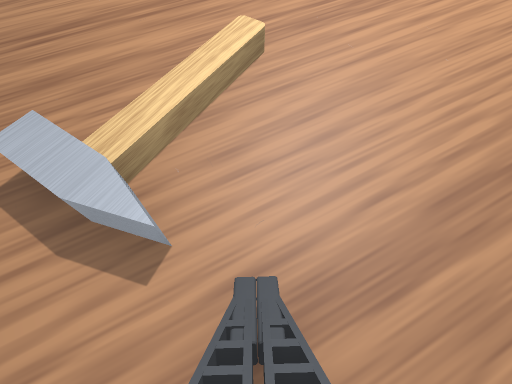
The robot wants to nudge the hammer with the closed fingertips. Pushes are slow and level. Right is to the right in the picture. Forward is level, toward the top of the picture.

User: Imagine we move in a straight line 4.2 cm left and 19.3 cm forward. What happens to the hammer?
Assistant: It slides, and turns counterclockwise by about 20° (seen from above).
